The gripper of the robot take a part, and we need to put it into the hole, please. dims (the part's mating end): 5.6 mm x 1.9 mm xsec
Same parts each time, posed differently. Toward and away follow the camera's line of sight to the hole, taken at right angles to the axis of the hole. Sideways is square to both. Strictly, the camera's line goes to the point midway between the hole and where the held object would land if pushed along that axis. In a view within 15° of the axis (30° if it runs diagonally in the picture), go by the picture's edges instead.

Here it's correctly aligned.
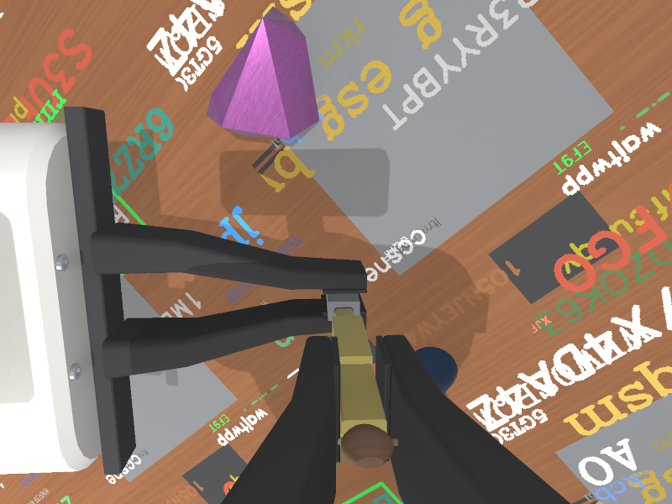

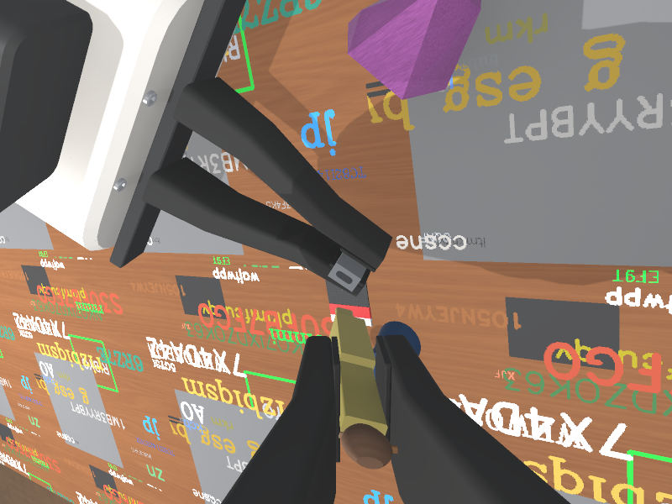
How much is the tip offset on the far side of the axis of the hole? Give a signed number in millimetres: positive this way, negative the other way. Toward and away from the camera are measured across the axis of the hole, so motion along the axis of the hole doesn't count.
1.8

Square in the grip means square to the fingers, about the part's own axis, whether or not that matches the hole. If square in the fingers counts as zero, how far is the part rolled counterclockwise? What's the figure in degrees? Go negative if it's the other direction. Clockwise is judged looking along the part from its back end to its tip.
-16

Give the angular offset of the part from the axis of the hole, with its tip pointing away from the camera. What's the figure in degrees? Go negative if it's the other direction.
19

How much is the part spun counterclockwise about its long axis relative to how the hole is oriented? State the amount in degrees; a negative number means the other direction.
16
